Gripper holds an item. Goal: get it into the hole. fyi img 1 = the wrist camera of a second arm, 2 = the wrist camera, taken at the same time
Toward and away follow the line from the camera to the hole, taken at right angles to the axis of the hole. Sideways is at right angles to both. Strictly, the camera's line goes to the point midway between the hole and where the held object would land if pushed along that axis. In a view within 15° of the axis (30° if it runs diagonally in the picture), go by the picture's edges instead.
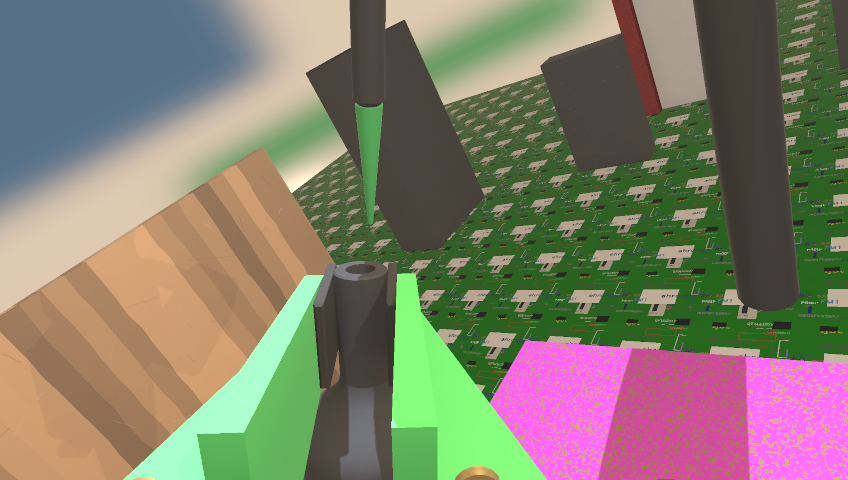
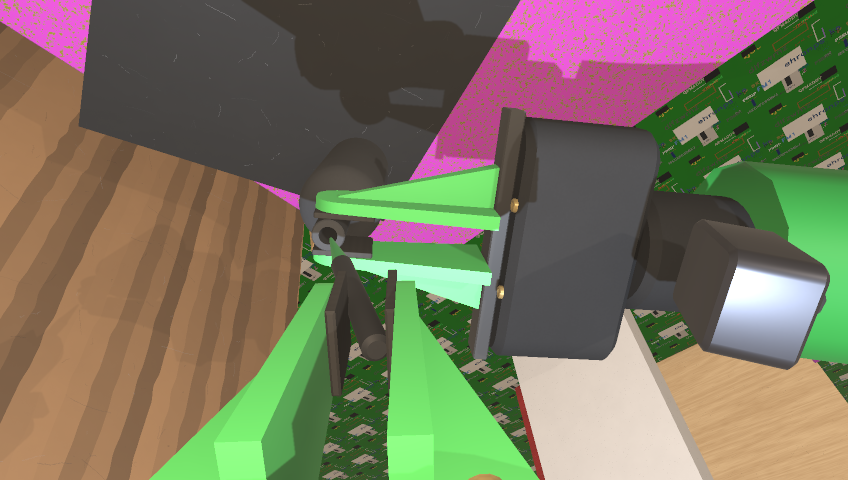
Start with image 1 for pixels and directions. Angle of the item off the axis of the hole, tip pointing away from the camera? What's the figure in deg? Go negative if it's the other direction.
14
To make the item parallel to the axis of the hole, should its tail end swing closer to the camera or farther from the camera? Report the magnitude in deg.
Farther, 14 degrees
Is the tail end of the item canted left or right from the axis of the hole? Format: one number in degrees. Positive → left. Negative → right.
-1
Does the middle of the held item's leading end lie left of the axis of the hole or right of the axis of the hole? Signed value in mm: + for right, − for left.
2.6
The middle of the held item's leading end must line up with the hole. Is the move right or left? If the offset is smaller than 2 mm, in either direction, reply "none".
Left
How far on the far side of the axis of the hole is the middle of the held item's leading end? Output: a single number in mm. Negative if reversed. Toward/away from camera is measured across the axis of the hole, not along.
-2.6
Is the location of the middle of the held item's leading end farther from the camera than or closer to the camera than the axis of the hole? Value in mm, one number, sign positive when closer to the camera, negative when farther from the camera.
2.6
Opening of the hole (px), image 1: [360, 269]
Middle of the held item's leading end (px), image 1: [370, 222]
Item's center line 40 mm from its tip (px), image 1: [367, 21]
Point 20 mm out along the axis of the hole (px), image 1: [355, 180]
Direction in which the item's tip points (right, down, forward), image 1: [-0.04, 0.86, 0.51]
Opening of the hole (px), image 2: [327, 235]
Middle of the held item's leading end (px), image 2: [330, 238]
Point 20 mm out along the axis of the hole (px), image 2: [319, 255]
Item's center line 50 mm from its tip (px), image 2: [355, 296]
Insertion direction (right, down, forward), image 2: [-0.03, -0.32, 0.95]
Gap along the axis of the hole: 11.2 mm
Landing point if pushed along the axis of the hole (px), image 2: [335, 228]
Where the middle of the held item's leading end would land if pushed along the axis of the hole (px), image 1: [372, 272]
